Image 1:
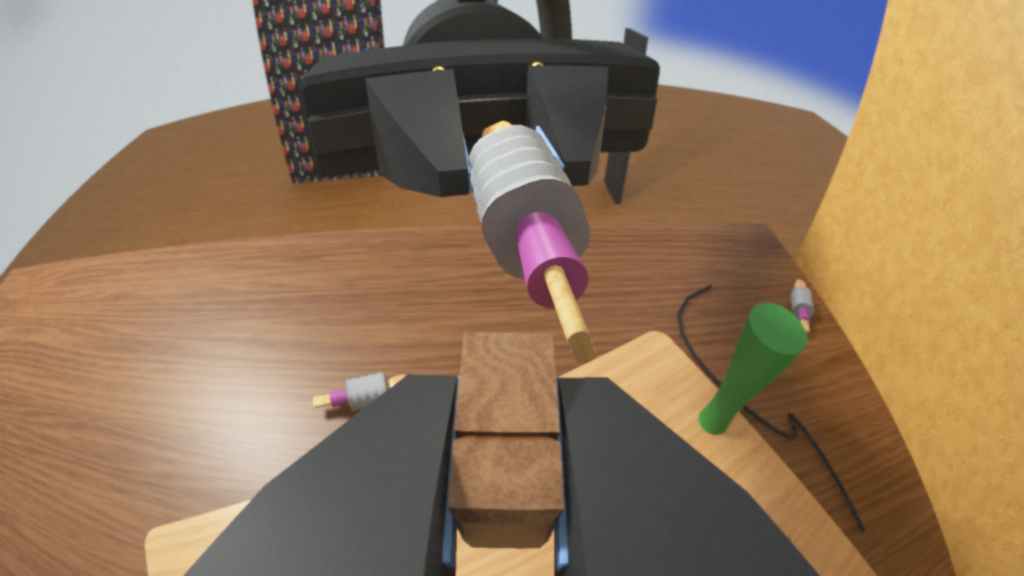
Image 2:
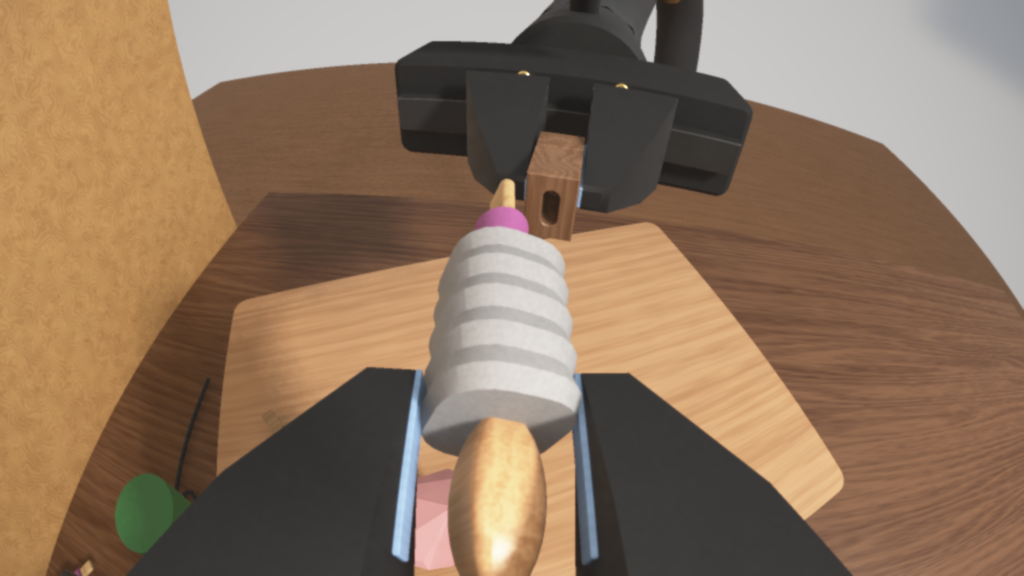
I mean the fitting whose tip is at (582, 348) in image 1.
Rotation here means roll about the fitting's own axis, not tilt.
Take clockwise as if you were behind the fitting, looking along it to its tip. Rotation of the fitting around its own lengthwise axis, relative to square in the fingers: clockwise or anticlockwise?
Clockwise

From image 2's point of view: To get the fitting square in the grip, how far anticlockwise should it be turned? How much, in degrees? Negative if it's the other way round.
21.7

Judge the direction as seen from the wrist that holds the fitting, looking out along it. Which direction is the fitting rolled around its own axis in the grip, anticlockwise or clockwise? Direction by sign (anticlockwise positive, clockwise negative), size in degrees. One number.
-21.7
